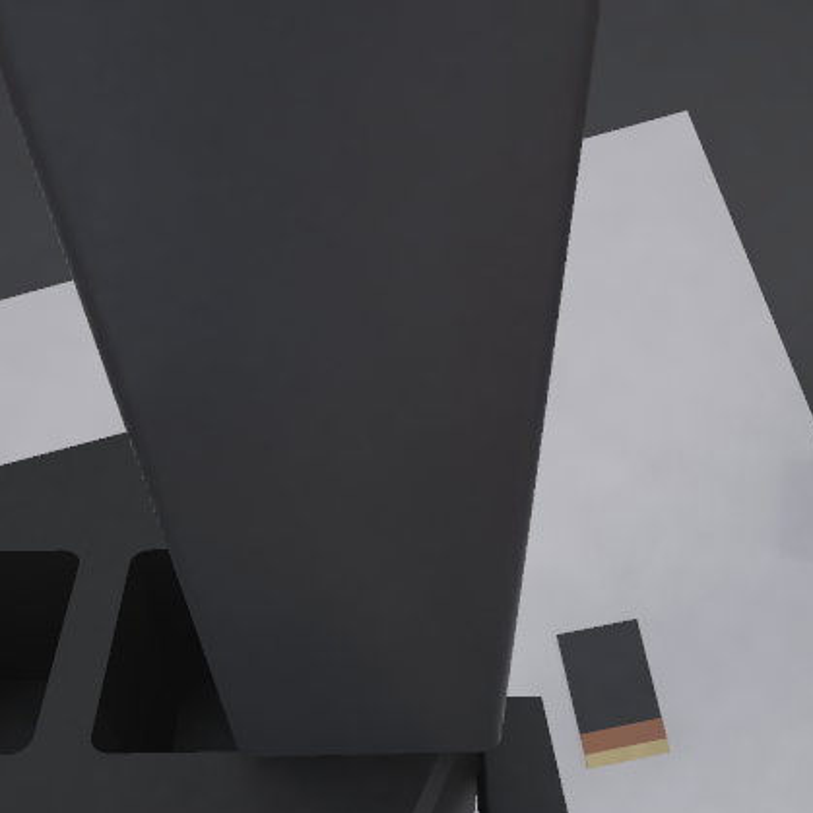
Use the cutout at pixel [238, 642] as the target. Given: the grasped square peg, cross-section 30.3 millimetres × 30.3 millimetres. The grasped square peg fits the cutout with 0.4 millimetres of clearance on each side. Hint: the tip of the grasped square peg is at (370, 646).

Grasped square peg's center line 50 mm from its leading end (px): (335, 251)
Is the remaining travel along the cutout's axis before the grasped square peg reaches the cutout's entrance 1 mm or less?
Yes
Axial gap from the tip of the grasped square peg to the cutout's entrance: 0 mm
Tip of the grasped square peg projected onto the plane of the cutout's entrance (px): (370, 647)
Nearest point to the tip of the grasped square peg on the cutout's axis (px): (238, 641)
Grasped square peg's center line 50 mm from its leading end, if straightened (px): (335, 251)
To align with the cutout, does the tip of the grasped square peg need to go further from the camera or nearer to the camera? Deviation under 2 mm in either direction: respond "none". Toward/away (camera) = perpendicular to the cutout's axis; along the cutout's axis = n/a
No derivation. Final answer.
Further
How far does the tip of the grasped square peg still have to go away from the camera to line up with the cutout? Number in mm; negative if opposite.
4
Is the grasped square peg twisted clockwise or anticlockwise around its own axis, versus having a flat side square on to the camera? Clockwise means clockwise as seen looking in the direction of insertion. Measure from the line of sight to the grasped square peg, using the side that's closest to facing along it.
Clockwise
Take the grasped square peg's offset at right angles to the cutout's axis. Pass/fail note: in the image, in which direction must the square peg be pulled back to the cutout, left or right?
Left
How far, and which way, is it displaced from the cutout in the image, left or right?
16 mm right
